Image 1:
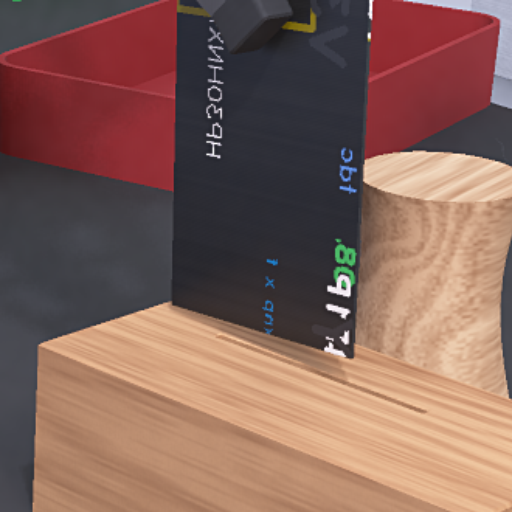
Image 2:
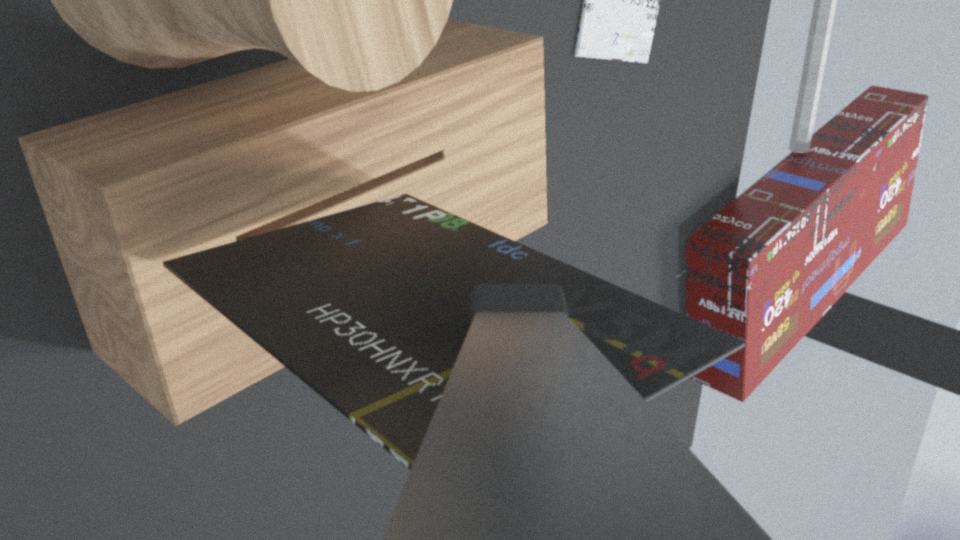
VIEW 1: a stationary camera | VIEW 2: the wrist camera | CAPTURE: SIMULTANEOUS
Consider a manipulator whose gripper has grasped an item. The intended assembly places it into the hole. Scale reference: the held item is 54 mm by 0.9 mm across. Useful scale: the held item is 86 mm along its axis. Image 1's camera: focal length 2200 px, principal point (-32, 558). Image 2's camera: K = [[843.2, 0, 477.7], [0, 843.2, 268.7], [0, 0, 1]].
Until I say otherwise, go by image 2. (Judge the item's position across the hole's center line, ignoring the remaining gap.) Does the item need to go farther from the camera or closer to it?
Farther from the camera, by 13 mm.
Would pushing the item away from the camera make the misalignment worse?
No
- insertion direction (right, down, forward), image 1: [-0.02, 0.89, 0.45]
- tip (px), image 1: (258, 330)
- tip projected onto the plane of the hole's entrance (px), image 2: (284, 220)
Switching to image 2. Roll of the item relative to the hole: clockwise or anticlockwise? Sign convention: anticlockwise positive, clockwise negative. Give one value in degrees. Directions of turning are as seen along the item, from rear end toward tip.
-5
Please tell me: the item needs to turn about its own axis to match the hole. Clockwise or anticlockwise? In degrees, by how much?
5° anticlockwise
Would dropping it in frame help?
No
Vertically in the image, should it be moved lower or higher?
Higher
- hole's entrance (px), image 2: (349, 194)
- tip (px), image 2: (295, 226)
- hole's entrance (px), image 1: (317, 371)
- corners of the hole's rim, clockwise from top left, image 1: (214, 336), (221, 333), (428, 410), (421, 412)
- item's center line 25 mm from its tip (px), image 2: (363, 265)
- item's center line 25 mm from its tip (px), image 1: (262, 214)
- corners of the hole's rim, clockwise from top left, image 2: (236, 236), (442, 150), (443, 159), (239, 246)
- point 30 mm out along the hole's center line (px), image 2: (445, 234)
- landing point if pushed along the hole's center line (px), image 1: (257, 348)
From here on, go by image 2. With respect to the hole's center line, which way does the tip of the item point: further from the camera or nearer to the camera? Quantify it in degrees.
5° further
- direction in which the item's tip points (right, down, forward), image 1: [0.02, 0.93, 0.37]
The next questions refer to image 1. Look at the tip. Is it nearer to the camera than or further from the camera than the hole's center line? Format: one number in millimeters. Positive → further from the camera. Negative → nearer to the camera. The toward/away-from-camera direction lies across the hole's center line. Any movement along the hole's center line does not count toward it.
+11
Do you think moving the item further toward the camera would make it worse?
No
